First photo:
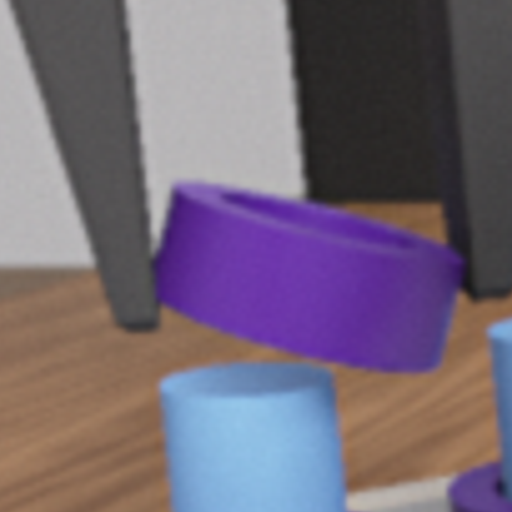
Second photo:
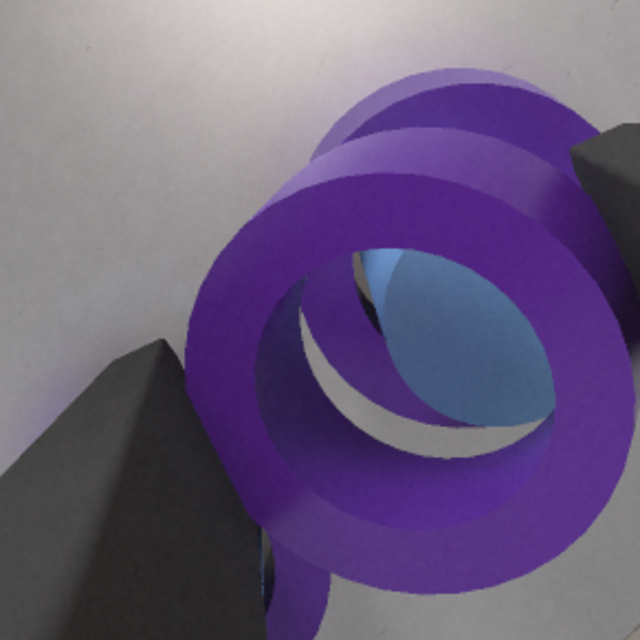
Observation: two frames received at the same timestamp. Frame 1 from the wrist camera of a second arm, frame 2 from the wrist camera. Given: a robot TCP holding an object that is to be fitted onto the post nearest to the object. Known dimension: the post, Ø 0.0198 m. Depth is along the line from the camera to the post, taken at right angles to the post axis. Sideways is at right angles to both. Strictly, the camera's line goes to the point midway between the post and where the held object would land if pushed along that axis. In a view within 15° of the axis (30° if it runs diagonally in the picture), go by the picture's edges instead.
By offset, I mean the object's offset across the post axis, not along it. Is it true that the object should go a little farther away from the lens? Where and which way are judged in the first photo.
Yes
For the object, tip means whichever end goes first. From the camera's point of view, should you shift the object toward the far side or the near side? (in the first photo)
The far side
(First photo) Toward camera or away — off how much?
2.7 mm toward the camera.
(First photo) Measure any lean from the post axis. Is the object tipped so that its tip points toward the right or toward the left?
Its tip points toward the left.
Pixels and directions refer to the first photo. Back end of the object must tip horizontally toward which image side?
Left
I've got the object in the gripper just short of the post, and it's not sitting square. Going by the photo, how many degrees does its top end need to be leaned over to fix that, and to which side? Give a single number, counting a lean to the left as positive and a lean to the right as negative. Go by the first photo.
19°
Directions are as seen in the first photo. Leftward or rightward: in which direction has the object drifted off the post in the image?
Rightward
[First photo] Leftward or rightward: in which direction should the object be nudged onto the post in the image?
Leftward
